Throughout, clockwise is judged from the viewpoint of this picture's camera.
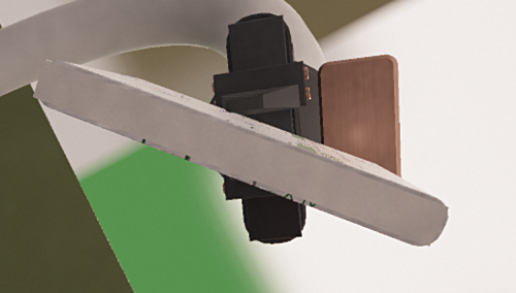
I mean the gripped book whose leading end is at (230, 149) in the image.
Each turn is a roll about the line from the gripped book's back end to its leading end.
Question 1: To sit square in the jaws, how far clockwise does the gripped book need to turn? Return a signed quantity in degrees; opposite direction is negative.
-27.5
